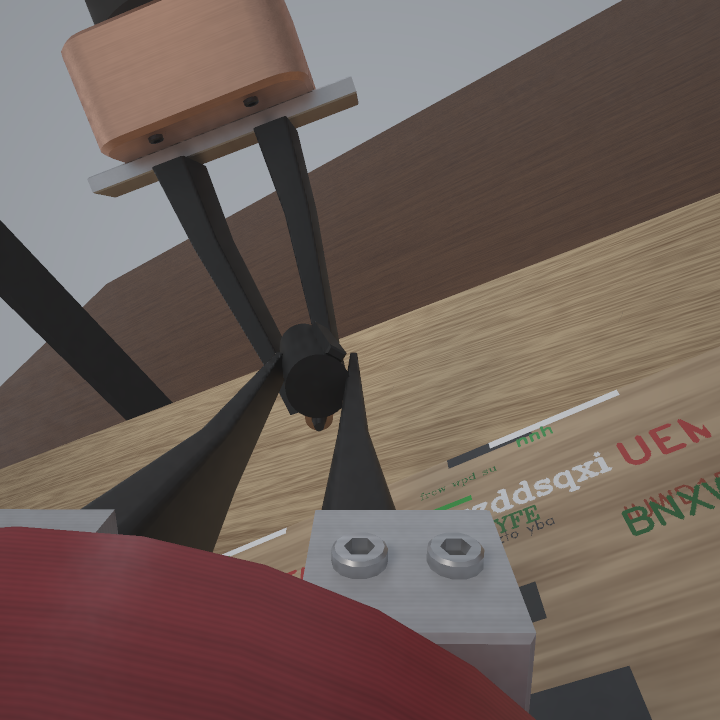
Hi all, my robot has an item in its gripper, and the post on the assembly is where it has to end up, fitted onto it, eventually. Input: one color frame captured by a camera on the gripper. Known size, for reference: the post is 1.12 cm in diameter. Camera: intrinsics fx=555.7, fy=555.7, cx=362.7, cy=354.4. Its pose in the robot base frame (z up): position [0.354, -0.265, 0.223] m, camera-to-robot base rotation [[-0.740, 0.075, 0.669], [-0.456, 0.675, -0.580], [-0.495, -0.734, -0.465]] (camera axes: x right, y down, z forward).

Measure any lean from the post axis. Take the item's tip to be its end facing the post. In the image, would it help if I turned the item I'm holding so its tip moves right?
Yes
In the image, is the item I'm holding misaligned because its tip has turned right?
No
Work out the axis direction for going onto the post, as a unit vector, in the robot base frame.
[0.65, -0.75, -0.11]
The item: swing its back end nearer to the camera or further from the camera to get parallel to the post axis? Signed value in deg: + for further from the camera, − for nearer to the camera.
11
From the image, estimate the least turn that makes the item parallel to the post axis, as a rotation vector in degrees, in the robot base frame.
[-6, -4, -10]
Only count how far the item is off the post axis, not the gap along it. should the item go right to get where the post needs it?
yes
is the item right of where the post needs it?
no
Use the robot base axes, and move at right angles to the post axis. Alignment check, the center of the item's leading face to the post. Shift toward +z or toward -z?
-z
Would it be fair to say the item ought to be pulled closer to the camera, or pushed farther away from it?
pushed
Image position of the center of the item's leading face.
(303, 346)
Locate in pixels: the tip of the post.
(319, 427)
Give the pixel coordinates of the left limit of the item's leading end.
(279, 346)
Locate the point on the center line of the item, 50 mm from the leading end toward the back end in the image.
(317, 383)
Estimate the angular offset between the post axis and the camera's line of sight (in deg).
30°
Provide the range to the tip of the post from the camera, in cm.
19.7 cm
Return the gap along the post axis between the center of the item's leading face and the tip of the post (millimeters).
2 mm
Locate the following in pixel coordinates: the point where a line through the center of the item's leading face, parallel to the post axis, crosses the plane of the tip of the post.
(303, 344)
